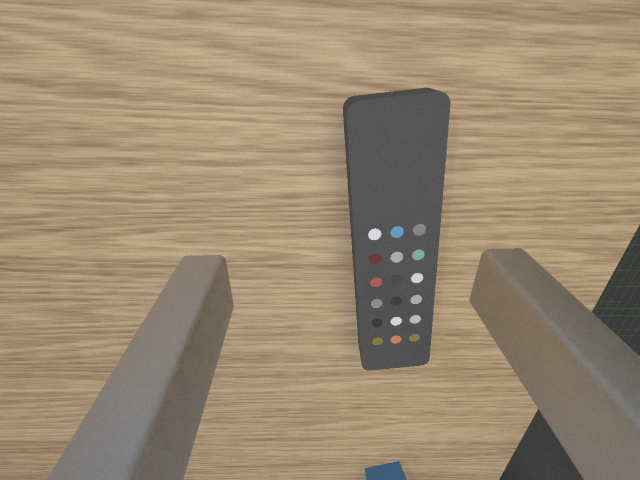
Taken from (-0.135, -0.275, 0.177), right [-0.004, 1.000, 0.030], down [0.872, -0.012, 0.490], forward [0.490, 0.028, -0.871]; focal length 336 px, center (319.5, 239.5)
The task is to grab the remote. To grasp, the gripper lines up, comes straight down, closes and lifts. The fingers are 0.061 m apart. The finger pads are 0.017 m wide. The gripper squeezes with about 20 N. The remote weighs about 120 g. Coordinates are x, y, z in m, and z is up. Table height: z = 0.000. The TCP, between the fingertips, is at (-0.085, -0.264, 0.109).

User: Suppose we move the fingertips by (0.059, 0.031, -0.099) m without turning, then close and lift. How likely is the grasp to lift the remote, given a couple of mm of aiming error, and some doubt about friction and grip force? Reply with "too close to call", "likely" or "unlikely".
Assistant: too close to call

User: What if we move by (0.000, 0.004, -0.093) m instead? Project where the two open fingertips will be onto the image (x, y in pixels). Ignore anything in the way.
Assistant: (276, 168) and (400, 166)

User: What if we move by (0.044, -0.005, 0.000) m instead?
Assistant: (233, 397) and (428, 390)

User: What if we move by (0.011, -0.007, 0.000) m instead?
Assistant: (209, 318) and (439, 312)

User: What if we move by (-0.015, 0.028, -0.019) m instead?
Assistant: (339, 196) and (556, 192)

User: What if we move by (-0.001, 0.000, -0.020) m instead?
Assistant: (243, 240) and (446, 236)

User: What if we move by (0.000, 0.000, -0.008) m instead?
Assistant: (236, 265) and (462, 260)
